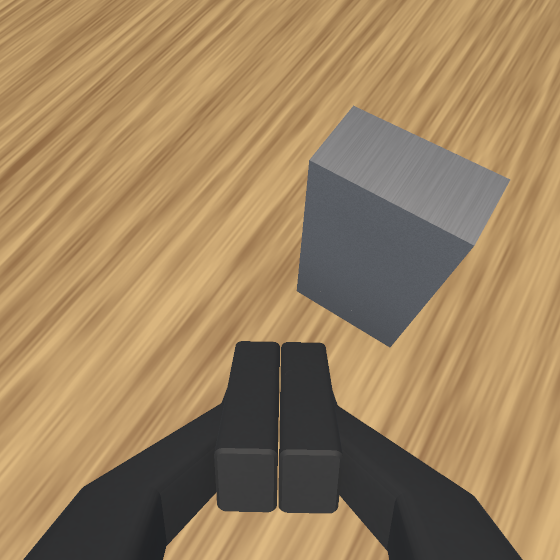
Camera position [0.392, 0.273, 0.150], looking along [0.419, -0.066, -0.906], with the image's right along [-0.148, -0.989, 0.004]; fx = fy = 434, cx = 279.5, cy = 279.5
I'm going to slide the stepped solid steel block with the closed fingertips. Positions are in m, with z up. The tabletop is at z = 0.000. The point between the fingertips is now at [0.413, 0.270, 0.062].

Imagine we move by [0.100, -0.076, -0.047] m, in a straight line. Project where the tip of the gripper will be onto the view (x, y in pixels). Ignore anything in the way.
[425, 129]

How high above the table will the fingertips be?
0.015 m

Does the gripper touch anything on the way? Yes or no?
Yes

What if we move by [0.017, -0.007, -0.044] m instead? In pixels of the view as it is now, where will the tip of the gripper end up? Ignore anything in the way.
[294, 345]

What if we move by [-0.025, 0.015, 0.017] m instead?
[200, 524]

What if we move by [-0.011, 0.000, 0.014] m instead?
[290, 409]

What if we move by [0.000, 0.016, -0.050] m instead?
[229, 413]

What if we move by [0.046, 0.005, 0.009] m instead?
[229, 166]

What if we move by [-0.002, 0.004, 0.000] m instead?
[260, 380]

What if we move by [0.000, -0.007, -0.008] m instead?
[308, 370]
